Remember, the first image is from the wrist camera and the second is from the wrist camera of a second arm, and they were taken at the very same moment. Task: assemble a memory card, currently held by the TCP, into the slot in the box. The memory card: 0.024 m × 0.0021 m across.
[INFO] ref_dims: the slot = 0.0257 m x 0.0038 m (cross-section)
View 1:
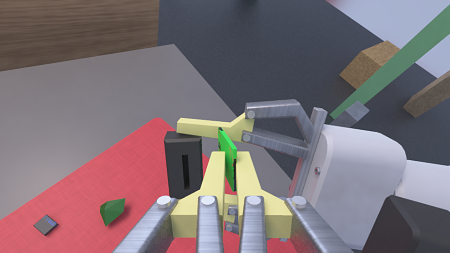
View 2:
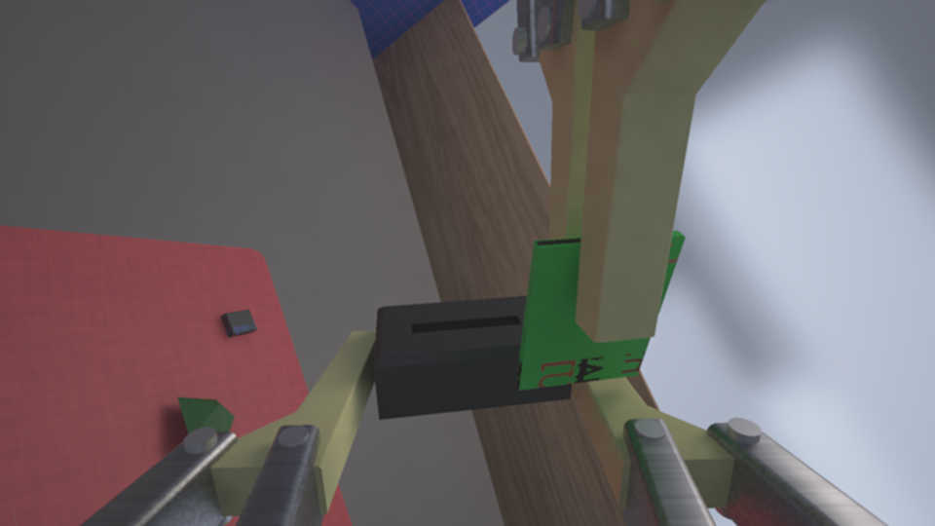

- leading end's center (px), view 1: x=219, y=145
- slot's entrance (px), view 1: x=186, y=172
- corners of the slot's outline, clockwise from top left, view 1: x=181, y=154, x=187, y=154, x=190, y=189, x=184, y=189
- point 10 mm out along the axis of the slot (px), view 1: x=185, y=181
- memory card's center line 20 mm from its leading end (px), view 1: x=228, y=159
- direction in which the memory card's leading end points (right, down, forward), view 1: [-0.25, -0.31, 0.92]
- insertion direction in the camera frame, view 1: [-0.11, -0.31, 0.94]
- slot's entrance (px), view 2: x=466, y=324
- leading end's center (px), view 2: x=577, y=379
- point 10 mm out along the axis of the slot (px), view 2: x=466, y=287
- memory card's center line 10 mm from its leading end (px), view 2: x=586, y=341
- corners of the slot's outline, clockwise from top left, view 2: x=411, y=323, x=517, y=315, x=521, y=324, x=412, y=333
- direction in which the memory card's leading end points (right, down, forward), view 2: [-0.02, 0.83, 0.55]
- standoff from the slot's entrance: 0.4 mm
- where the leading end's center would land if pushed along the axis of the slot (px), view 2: x=577, y=380
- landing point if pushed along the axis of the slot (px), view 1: x=219, y=144
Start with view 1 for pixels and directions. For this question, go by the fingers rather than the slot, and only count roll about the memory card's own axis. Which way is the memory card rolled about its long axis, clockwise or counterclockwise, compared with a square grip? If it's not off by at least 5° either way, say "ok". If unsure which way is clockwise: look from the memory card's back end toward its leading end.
ok
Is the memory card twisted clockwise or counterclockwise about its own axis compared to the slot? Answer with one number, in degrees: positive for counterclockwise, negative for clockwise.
1
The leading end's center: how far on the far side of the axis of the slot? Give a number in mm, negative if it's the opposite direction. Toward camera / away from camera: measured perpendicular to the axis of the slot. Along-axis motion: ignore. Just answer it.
-18.5
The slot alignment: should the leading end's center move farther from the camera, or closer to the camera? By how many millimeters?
18.5 mm farther
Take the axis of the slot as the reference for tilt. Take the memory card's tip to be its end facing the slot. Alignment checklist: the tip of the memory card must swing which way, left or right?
right
